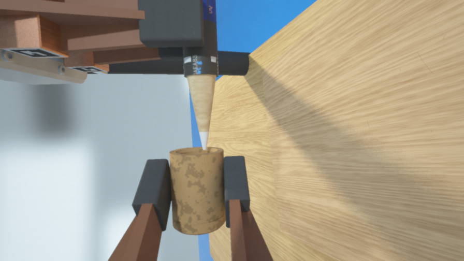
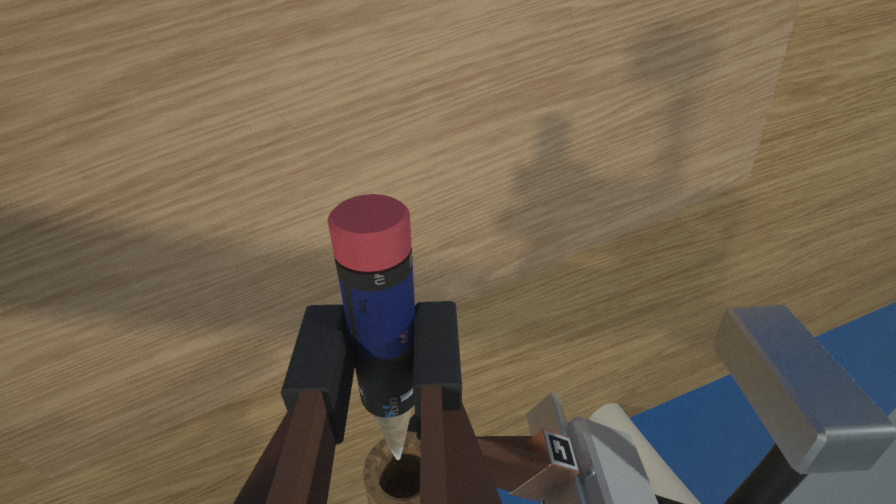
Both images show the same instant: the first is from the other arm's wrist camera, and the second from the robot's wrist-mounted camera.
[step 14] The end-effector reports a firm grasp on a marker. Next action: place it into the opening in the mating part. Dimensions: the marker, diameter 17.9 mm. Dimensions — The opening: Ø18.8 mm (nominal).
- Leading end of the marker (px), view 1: x=204, y=149
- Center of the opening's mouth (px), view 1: x=196, y=150
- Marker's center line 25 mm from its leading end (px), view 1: x=202, y=102
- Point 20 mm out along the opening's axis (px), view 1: x=195, y=112
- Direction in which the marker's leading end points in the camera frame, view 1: [0.03, 1.00, 0.08]
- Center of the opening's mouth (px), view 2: x=403, y=468
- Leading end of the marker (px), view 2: x=398, y=457
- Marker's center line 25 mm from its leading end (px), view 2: x=393, y=416
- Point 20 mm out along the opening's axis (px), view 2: x=399, y=436
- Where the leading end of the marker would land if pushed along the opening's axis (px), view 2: x=398, y=457
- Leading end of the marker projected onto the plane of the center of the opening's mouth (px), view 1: x=204, y=149

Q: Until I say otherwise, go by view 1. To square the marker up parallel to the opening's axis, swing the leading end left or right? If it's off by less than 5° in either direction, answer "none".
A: none

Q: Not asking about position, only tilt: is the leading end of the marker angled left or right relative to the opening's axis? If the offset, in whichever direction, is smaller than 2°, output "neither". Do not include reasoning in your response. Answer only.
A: neither

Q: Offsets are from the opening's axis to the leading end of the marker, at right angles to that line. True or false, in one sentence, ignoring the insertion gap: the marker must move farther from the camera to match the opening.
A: False, it must not move farther from the camera.

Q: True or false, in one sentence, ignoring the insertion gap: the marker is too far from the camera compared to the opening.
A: True, it is too far from the camera.

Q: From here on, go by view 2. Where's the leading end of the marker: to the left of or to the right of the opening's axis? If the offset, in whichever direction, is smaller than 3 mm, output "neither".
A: neither

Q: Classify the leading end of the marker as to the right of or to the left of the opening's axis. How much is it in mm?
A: 1 mm left
